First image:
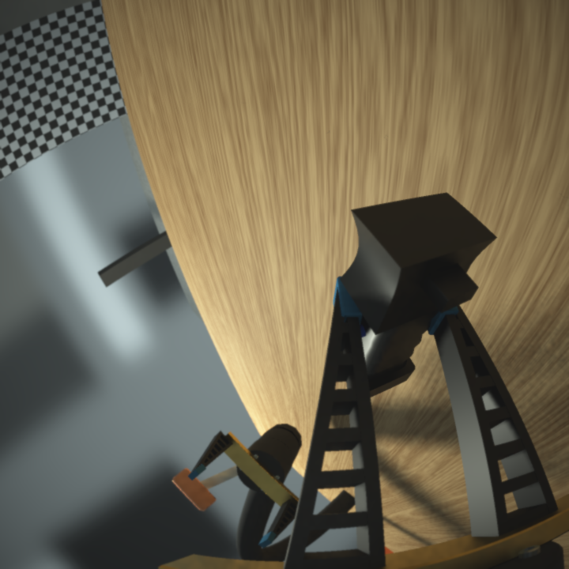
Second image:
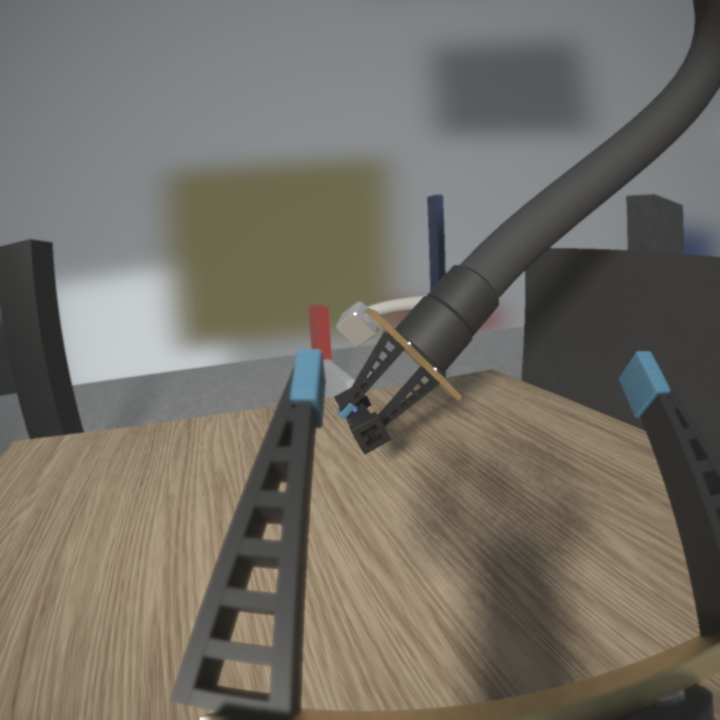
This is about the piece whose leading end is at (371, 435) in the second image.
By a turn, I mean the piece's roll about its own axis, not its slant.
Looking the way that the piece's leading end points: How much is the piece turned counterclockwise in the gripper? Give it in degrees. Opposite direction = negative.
21
